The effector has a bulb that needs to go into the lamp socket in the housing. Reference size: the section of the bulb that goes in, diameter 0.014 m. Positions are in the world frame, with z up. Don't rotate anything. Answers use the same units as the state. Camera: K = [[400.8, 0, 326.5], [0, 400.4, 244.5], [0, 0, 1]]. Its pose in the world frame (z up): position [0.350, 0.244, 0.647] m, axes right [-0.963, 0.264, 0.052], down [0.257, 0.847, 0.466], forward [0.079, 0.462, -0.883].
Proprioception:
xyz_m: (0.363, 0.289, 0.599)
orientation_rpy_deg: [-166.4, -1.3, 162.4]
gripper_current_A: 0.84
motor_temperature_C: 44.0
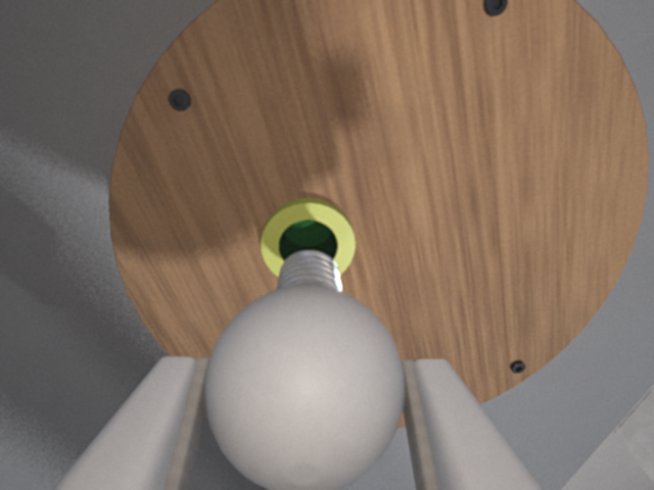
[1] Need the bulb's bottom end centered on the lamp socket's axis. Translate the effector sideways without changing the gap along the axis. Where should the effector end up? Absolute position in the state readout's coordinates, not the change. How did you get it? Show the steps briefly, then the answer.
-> Now at (0.363, 0.289, 0.599)
Move by (-0.001, -0.002, 0.000)
x: 0.363 - 0.001 = 0.362
y: 0.289 - 0.002 = 0.287
z: 0.599 + 0.000 = 0.599
Answer: (0.362, 0.287, 0.599)
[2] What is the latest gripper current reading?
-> 0.84 A
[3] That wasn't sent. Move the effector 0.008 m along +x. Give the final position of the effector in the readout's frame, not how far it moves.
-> (0.371, 0.289, 0.599)
